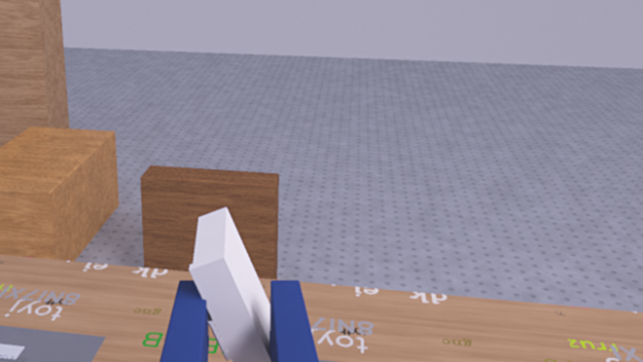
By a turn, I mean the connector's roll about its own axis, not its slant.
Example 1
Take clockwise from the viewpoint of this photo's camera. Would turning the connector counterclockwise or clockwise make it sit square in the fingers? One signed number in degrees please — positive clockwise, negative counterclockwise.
22
